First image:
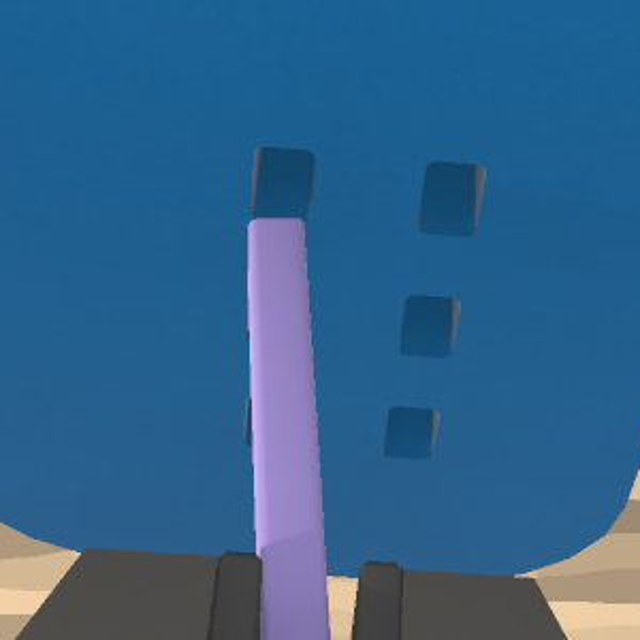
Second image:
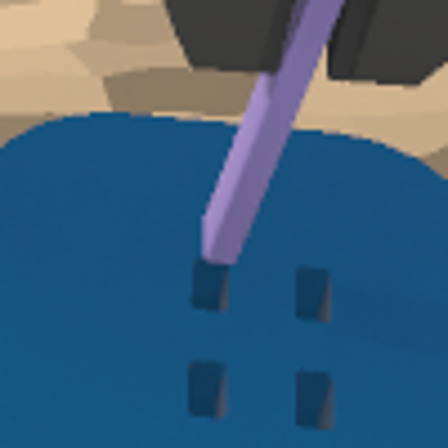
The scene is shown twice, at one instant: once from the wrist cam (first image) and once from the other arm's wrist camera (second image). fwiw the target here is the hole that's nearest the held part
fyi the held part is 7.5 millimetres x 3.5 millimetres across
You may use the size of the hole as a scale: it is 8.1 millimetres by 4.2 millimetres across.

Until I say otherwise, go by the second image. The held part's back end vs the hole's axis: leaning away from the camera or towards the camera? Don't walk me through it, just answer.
Away
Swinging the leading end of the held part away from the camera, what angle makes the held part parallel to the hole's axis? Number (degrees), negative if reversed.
4
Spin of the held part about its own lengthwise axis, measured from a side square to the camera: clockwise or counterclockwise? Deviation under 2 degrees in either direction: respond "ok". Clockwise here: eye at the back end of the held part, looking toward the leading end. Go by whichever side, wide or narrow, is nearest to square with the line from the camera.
Counterclockwise
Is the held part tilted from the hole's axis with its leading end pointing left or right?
Left
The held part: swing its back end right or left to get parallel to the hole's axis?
Left
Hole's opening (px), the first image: (283, 186)
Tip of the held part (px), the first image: (275, 256)
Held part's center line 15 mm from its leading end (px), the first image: (284, 451)
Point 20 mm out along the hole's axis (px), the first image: (254, 443)
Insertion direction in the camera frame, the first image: [0.03, -0.73, 0.68]
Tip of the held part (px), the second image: (220, 239)
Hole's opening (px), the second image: (210, 283)
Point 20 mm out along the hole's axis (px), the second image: (240, 156)
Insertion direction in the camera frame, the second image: [0.01, 0.58, 0.81]
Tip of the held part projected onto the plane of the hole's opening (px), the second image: (210, 279)
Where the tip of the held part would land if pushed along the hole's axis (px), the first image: (283, 179)
